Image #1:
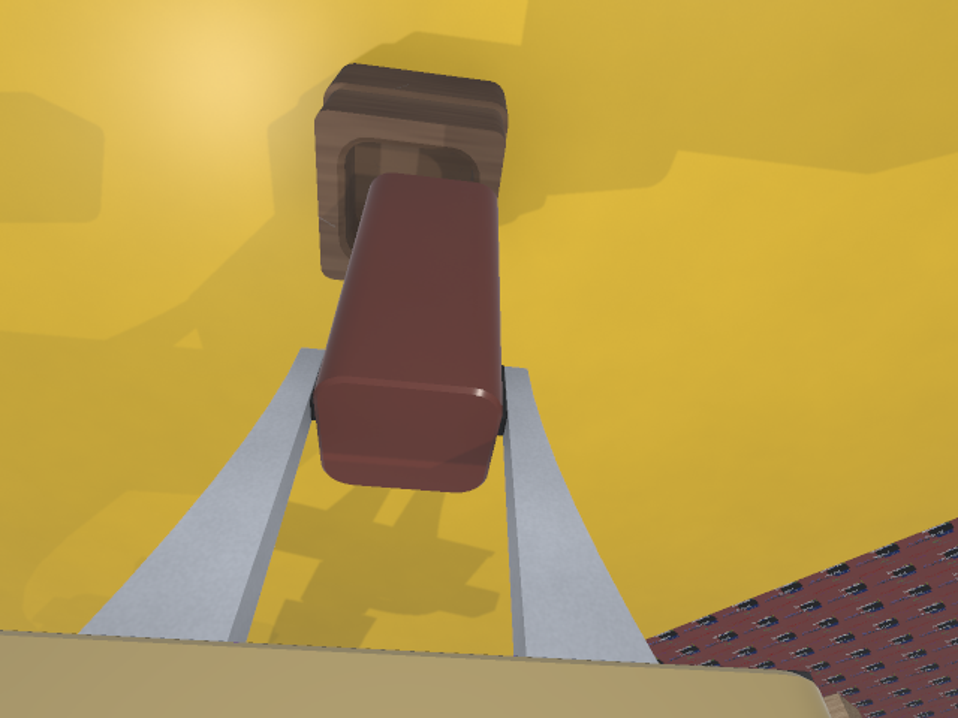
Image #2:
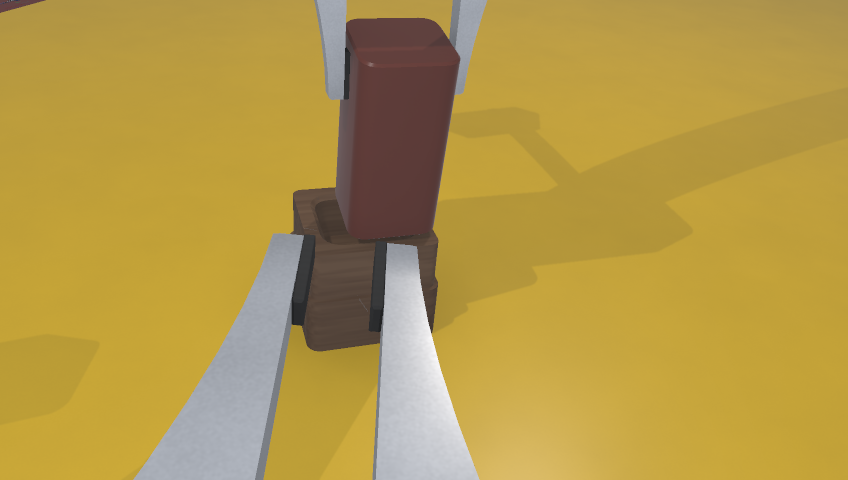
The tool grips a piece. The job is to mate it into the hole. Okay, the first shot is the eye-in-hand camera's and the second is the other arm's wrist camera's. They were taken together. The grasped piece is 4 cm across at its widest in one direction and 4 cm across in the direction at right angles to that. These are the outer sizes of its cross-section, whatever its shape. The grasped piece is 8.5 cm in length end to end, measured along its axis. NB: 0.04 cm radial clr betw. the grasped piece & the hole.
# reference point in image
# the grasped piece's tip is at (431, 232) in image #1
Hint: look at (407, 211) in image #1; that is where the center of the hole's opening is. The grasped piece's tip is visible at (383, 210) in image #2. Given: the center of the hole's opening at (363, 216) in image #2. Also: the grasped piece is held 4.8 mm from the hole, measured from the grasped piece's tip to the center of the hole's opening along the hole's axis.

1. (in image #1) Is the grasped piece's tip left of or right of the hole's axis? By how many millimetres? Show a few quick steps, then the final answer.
Tip at (431, 232), hole at (407, 211)
Gap along the axis ≈ 4.8 mm
Pushed straight in, it lands at (432, 225)
Its miss has a component of 27.2 px right
Scale that way ≈ 3.07 px/mm
Offset = 27.2 / 3.07 = 8.9 mm
Final answer: Right, 8.9 mm
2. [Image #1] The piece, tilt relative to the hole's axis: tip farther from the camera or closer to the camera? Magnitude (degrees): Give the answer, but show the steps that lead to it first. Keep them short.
If it were straight, the piece would be seen about 26° from end-on
It's seen about 34° from end-on
Its rear end leans 34 - 26 = 8° farther from the camera, so its tip points closer to the camera
Final answer: Closer, 8°
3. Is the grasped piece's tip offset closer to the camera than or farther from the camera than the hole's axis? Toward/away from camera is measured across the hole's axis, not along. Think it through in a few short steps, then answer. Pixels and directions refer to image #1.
Image #1: tip at (431, 232), hole at (407, 211)
Image #2: tip at (383, 210), hole at (363, 216)
Let g be the gap along the axis, d the offset away from image #1's camera, and s the offset to the right in image #1
s ≈ 8.9 mm
In image #1 it looks 4.6 mm out along the axis: 0.42 g + 0.91 d - 0.05 s = 4.6
In image #2 it looks 3.1 mm out along the axis: 0.85 g - 0.51 d + 0.09 s = 3.1
Solving: g = 4.7 mm, d = 3.4 mm
Final answer: Farther
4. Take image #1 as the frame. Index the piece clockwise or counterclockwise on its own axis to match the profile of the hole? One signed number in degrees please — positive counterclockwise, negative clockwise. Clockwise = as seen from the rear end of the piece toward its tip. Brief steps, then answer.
Across its tip, its midline runs from (372, 225) to (489, 238)
Matched to the hole, that would run from (372, 225) to (489, 238)
So it's rolled about 0°
Final answer: 0
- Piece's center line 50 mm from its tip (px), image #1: (419, 338)
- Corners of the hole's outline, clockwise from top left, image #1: (343, 140), (476, 157), (462, 272), (345, 259)
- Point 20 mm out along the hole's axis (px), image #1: (401, 239)
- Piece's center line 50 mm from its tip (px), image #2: (393, 116)
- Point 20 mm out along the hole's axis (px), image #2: (364, 178)
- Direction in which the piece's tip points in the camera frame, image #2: [-0.12, 0.76, 0.64]
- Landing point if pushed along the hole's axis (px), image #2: (383, 219)
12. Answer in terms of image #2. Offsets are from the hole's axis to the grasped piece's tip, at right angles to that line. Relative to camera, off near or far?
Near
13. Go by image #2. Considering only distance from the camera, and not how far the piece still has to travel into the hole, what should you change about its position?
Move it farther from the camera
